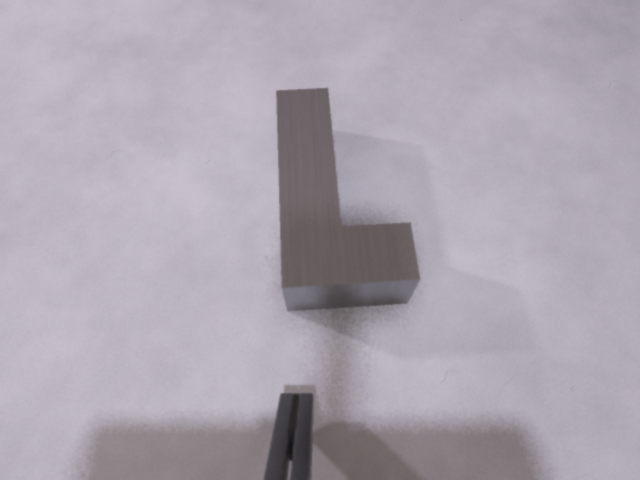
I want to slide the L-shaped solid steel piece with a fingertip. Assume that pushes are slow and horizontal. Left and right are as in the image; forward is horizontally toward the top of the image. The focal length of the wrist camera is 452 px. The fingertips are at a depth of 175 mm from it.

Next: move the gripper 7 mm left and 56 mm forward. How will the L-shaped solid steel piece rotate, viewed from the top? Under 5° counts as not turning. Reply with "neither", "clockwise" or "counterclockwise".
clockwise
